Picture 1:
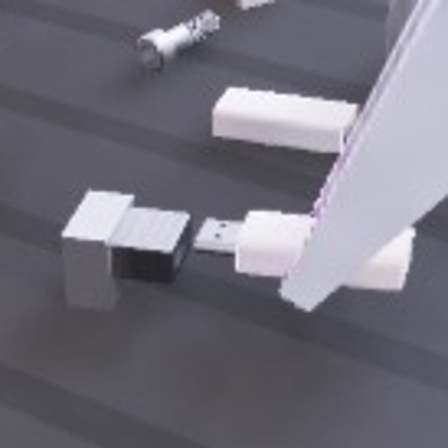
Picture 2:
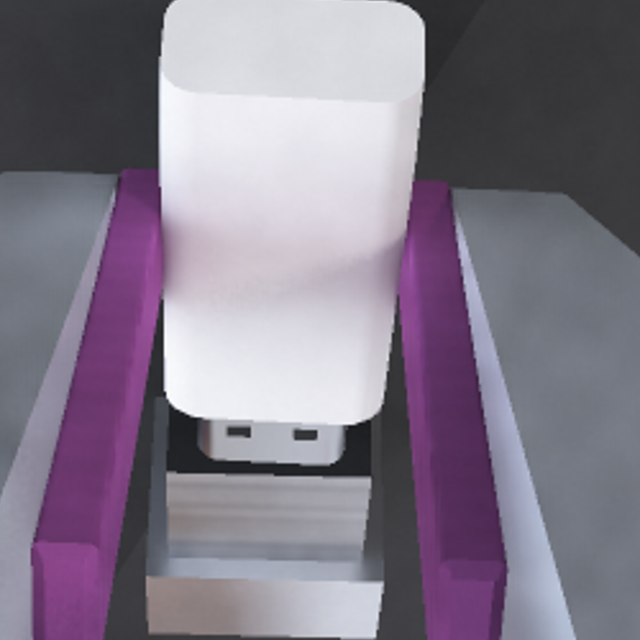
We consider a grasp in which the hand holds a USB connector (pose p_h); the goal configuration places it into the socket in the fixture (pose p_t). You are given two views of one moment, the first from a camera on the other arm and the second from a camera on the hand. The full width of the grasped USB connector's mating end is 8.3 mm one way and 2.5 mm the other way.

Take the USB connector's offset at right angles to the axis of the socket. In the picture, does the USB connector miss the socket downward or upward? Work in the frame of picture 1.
It misses upward in the picture.

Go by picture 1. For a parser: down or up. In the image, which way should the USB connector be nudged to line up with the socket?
down

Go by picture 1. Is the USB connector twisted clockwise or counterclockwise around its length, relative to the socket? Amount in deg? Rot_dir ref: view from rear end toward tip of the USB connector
Clockwise, 2 deg

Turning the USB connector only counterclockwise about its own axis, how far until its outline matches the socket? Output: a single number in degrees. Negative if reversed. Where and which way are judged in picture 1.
2

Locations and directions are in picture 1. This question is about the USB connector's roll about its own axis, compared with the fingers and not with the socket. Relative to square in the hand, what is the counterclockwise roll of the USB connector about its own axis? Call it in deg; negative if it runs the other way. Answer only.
0

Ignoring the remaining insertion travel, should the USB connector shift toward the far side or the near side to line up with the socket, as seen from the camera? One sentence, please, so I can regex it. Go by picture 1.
It should shift toward the far side.

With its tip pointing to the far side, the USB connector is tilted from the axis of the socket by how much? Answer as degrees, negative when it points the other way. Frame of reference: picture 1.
0
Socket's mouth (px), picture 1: [181, 249]
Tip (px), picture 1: [200, 235]
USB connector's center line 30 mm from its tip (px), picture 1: [388, 258]
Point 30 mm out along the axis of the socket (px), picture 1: [366, 271]
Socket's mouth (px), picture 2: [269, 430]
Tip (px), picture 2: [271, 446]
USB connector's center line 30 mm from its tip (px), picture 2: [291, 89]
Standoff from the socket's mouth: 3 mm
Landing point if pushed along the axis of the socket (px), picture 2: [269, 474]
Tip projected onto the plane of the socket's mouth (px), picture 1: [181, 232]

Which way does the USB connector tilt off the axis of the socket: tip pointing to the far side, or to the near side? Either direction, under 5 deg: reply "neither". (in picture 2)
neither

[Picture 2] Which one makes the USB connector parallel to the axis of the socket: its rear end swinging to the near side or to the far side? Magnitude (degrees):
0 deg
